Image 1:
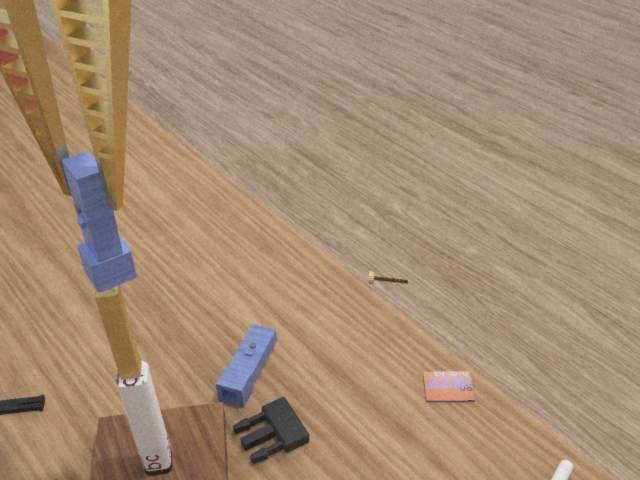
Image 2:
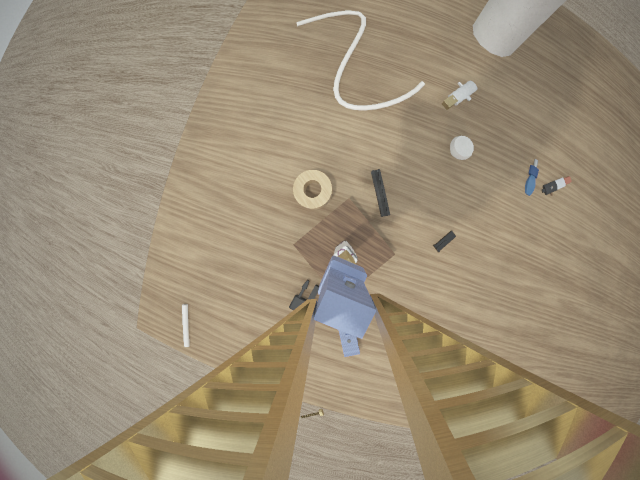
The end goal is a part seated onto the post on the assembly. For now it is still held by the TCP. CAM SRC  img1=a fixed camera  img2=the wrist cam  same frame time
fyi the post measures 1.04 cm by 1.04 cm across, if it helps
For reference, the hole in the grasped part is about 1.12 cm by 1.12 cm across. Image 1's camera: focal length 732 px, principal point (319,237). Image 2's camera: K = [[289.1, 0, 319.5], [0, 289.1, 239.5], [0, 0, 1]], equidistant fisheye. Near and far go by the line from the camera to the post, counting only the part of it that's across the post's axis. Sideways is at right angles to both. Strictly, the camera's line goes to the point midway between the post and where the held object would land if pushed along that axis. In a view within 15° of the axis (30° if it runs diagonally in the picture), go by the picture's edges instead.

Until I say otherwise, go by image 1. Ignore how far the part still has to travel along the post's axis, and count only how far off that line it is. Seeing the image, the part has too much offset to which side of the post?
The right
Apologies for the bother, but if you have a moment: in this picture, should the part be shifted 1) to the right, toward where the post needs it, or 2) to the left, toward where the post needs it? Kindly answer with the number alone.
2
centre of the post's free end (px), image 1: (105,285)
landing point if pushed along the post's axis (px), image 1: (113,284)
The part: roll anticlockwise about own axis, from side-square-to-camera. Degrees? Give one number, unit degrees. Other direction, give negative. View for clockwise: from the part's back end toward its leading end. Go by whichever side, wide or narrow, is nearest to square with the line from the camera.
13.1
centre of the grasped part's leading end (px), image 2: (341,277)
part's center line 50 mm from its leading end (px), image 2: (344,306)
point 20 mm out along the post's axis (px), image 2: (347,277)
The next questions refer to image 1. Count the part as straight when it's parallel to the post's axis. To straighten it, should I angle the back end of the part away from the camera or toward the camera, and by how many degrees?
Toward the camera, 2.2 degrees
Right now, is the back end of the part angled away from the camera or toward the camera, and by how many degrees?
Away from the camera, 2.2 degrees
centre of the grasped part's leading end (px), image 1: (110,274)
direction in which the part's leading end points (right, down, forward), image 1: [0.02, 0.79, 0.61]
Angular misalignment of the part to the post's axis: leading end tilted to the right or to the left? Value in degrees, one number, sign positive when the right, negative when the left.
-1.4
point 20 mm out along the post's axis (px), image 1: (96,253)
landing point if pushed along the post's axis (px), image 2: (341,275)
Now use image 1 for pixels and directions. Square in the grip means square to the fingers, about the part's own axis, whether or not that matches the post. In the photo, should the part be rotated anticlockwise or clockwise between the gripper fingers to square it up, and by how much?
It should be rotated 28.5° anticlockwise between the fingers.
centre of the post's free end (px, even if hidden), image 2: (346,271)
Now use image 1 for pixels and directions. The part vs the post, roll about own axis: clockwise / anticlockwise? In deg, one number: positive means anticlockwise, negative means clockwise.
26.9
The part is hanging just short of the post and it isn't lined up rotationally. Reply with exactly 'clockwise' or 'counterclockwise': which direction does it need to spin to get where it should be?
clockwise
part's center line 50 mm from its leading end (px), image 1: (87,183)
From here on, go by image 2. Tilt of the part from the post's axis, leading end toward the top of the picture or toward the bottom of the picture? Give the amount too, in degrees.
up, 2.4°
